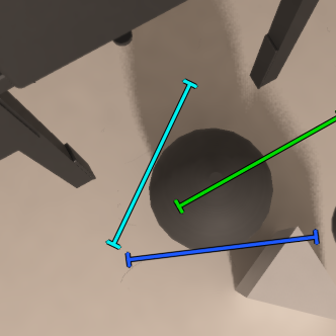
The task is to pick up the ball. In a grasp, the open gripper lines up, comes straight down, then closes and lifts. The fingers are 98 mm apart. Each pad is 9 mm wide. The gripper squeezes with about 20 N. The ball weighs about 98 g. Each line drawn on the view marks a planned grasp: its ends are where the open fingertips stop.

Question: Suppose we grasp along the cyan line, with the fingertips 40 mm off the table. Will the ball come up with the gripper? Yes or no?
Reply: No
